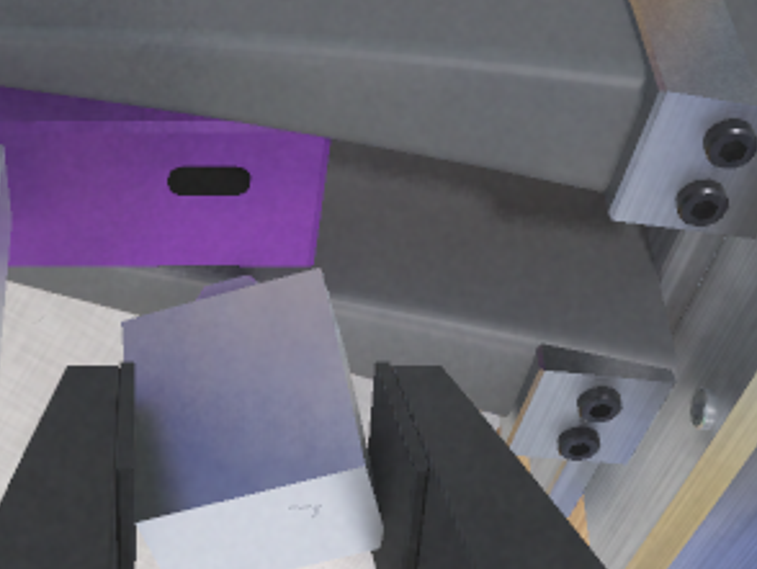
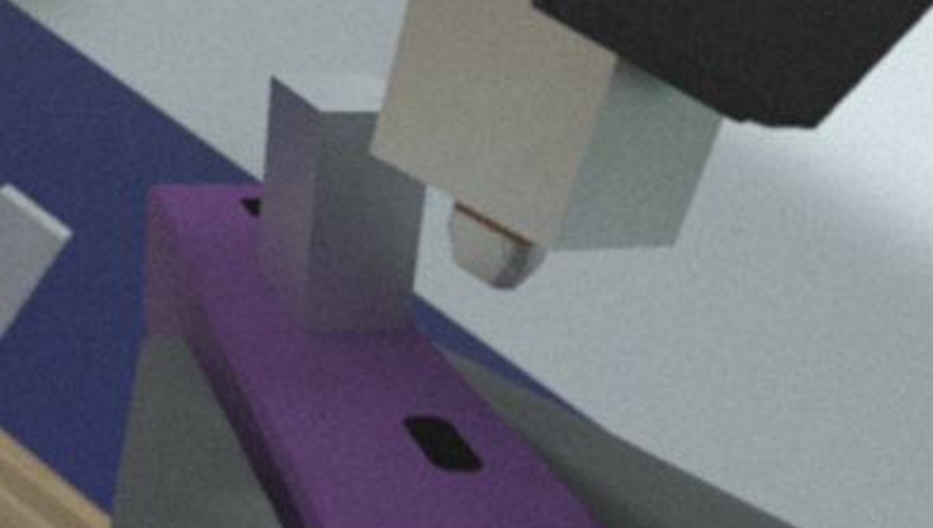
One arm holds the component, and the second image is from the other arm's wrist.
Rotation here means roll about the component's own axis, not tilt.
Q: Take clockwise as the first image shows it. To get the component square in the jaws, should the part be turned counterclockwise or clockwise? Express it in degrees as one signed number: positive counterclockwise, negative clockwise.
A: -17.7
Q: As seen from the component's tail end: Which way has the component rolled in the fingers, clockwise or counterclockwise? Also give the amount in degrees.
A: 17.7° counterclockwise
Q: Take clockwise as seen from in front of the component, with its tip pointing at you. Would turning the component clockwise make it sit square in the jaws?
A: No
